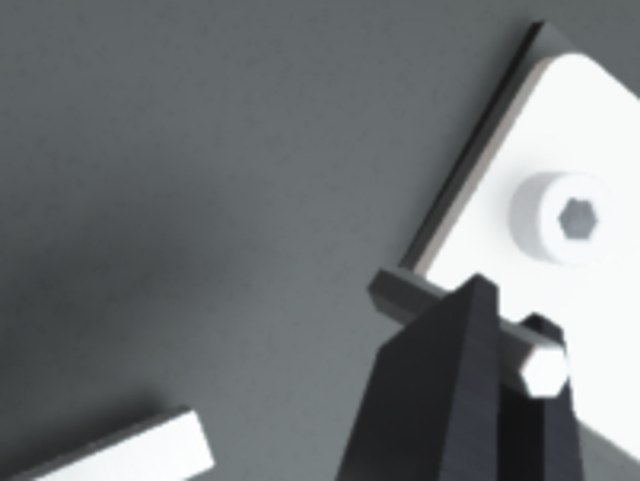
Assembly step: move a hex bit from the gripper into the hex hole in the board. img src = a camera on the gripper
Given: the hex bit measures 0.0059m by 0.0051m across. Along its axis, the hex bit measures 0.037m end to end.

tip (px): (388,288)
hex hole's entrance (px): (579,219)
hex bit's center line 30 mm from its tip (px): (512,353)
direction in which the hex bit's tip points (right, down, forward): [-0.55, -0.20, 0.81]
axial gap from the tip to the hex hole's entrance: 9.7 mm
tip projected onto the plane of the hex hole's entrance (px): (354,281)
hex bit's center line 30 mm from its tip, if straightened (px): (519,314)
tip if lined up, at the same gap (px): (620,223)
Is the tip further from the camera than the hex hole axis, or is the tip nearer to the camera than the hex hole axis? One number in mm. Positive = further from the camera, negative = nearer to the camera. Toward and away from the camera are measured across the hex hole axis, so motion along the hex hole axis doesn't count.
-30.8
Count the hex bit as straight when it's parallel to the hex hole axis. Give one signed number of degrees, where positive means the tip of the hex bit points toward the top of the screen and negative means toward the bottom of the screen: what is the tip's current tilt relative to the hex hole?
7.6
